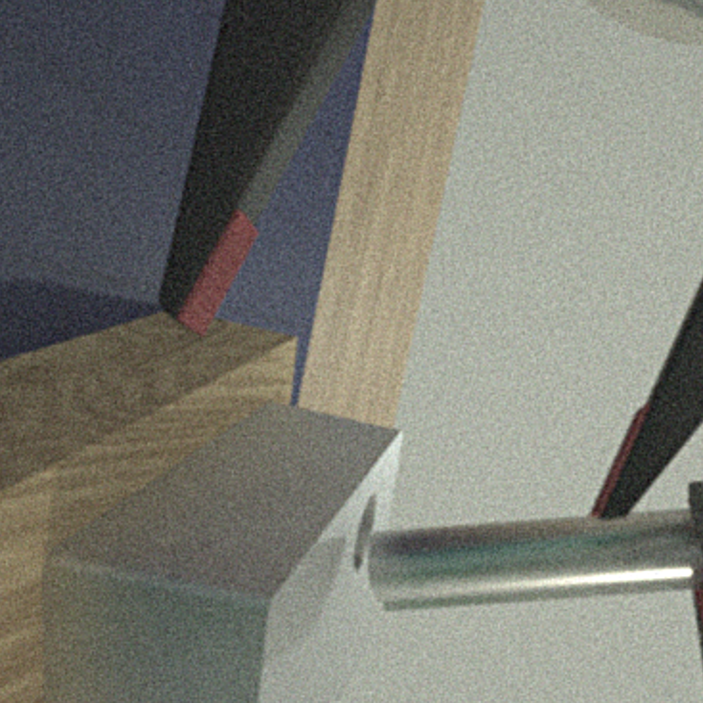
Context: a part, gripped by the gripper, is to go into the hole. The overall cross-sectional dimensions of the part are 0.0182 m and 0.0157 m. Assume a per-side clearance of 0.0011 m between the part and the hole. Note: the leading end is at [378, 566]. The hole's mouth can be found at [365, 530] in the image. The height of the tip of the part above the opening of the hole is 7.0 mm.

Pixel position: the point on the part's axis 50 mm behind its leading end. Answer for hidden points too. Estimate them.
[603, 549]
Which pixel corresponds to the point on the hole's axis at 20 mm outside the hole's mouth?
[448, 548]
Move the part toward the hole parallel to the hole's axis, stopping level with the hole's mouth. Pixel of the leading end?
[347, 559]
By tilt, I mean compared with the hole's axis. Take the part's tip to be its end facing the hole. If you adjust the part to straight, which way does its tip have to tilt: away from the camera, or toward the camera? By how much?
Toward the camera, 8.5 degrees
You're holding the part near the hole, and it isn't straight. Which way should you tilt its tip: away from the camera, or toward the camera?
toward
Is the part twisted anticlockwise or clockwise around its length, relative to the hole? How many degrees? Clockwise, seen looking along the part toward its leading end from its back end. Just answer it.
0.0 deg
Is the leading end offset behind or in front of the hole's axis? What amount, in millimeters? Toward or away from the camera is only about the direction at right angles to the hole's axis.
Unclear from this view: somewhere between 15.0 mm in front and 4.0 mm in front. A closer look or another angle would help.
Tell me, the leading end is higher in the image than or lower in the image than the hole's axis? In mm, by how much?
lower, 7.2 mm
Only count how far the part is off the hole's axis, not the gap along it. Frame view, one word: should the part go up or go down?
up
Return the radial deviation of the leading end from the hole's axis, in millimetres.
14.4 mm
